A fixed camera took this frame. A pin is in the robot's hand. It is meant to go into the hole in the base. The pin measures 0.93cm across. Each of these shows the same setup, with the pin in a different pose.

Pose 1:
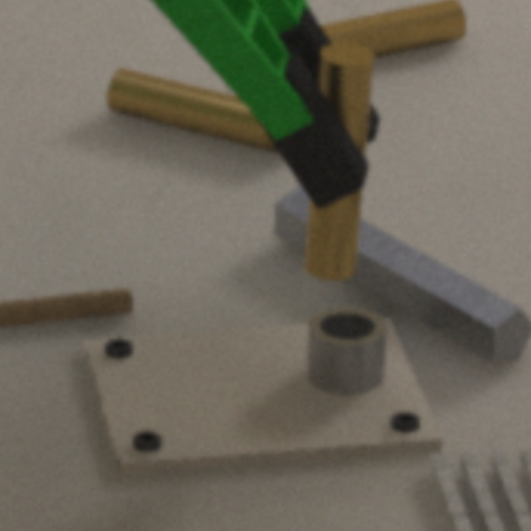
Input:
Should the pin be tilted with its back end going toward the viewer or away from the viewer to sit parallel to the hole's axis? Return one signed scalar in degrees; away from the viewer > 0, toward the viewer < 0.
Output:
0
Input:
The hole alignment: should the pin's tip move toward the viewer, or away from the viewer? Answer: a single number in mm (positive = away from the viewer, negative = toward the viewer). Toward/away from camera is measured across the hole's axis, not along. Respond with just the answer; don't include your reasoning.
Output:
0.7
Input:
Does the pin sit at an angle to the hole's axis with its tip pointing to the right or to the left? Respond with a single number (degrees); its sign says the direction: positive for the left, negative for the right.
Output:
3
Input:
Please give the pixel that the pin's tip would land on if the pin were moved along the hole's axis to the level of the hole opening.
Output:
(328, 327)
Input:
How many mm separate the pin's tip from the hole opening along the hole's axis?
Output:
12.0 mm

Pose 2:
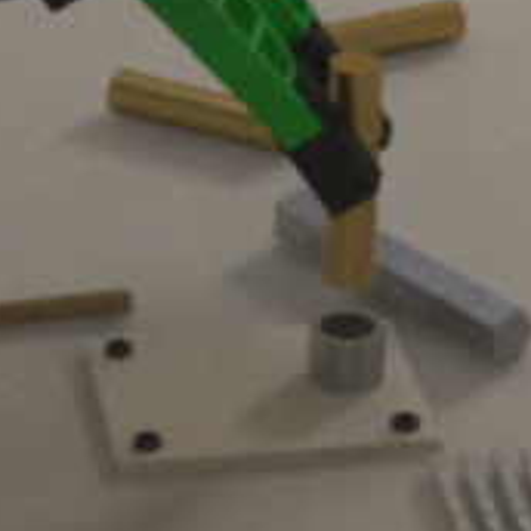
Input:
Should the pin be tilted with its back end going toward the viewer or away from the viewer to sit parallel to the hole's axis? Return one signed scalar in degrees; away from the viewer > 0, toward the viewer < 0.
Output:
0
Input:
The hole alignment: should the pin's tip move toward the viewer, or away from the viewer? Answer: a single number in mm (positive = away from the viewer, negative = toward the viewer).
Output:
0.0
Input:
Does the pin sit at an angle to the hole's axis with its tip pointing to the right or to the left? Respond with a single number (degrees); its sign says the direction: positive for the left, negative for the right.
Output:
0
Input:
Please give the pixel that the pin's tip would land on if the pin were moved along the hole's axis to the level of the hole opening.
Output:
(347, 326)
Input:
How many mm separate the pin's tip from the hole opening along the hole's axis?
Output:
10.0 mm

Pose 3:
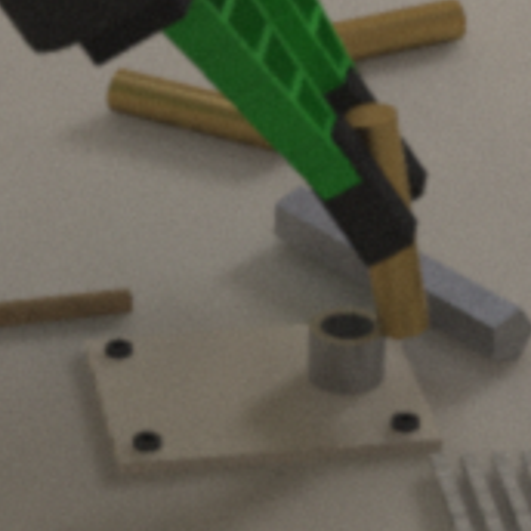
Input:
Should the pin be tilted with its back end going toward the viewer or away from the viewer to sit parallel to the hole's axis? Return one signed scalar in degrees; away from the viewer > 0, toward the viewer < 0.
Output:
-1
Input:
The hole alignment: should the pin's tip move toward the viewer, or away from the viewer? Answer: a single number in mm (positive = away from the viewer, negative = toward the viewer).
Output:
1.7
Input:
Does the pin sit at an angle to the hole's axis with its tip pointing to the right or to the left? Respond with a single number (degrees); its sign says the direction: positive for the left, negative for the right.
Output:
-10
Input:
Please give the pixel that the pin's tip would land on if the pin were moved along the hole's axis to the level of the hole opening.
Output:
(403, 332)
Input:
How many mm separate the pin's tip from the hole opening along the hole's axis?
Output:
1.3 mm

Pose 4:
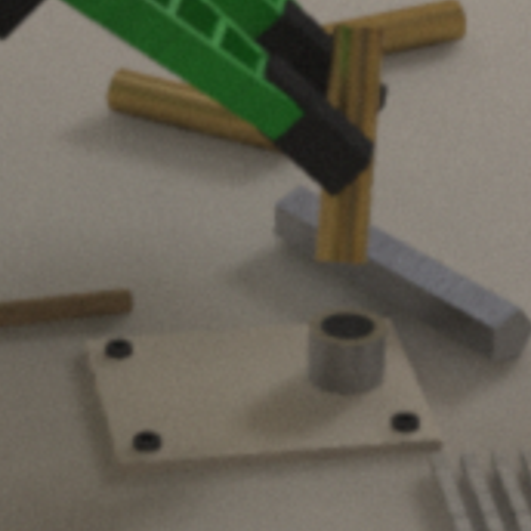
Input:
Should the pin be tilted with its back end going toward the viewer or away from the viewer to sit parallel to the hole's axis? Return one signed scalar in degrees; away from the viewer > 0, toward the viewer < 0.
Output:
-28
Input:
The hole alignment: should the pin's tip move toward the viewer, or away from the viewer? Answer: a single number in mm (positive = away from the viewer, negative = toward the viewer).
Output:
-2.4
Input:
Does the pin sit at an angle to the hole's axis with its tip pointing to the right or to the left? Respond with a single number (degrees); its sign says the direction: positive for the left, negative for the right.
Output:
2
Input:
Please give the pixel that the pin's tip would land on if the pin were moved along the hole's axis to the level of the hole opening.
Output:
(339, 319)
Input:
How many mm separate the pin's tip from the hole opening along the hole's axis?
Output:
11.6 mm

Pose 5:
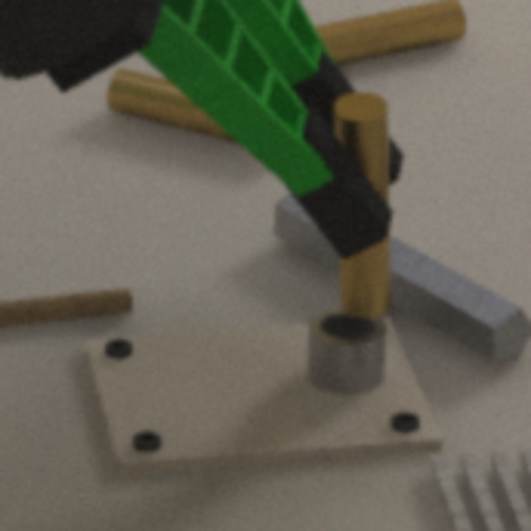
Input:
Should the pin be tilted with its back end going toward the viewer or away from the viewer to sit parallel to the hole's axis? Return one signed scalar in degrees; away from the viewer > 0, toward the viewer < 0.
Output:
7
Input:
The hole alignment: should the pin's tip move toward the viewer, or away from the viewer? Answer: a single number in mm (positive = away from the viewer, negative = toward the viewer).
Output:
-3.6
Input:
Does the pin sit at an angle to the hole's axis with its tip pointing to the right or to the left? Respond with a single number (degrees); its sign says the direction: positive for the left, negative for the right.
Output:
-3
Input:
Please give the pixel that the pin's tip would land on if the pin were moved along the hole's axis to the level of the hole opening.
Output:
(365, 317)
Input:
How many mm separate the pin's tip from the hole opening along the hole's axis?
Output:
2.8 mm

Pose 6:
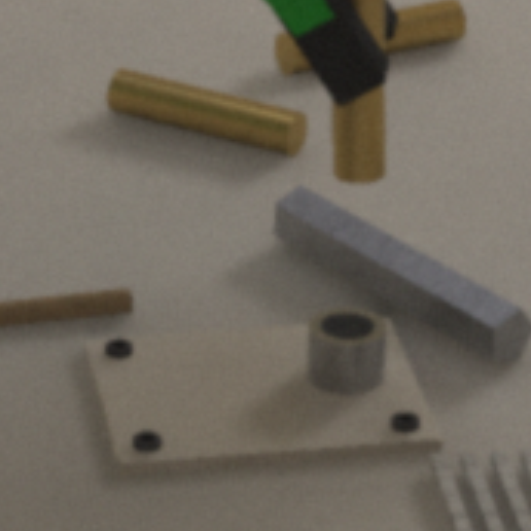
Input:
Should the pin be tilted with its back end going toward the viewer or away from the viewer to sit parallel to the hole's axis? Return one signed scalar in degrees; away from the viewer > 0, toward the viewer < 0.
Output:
-2
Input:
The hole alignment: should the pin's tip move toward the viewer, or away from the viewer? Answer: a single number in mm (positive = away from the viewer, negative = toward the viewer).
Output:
-1.1
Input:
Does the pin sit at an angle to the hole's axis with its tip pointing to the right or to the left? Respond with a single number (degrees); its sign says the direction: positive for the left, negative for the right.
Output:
-2
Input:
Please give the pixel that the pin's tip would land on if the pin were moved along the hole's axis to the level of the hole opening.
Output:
(354, 323)
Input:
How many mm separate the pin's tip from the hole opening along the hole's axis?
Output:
30.1 mm

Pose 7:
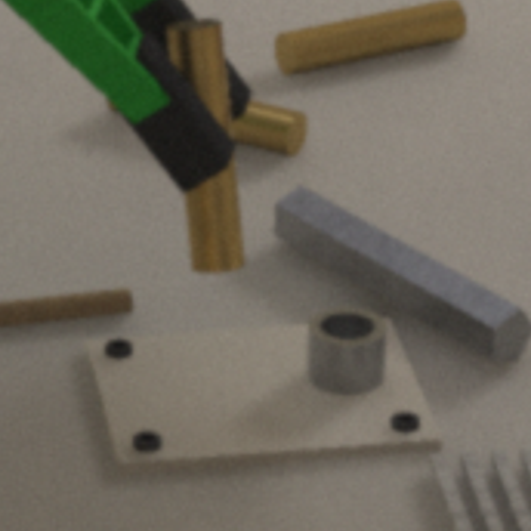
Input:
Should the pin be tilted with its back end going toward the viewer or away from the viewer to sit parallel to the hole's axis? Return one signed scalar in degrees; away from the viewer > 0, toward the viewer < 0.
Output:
-14
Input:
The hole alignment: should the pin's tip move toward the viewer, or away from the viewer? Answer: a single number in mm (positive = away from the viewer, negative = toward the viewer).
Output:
24.6
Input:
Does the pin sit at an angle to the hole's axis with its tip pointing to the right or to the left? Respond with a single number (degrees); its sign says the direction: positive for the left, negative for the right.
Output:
-7
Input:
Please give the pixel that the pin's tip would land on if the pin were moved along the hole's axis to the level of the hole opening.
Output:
(216, 391)
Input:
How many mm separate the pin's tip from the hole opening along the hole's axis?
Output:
24.6 mm

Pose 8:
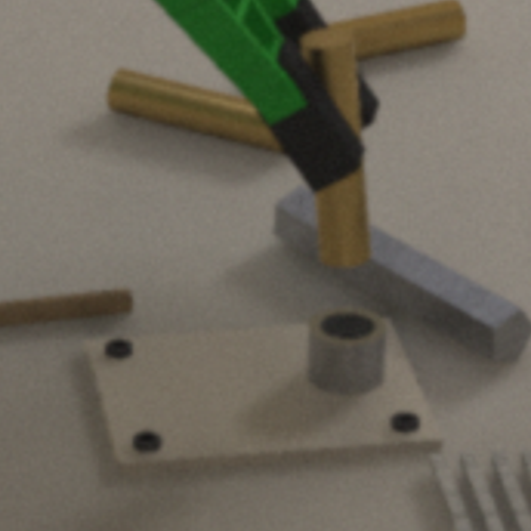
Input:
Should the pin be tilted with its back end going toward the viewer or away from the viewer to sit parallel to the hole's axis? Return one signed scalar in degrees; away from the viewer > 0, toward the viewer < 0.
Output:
-3
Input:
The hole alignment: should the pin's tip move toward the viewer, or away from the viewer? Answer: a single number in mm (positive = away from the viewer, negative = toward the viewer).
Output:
-3.6
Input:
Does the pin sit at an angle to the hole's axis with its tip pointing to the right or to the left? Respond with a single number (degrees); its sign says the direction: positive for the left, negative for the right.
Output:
-6
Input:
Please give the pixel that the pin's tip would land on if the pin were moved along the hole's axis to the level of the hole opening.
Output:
(343, 316)
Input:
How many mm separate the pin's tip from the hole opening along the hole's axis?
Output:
12.2 mm
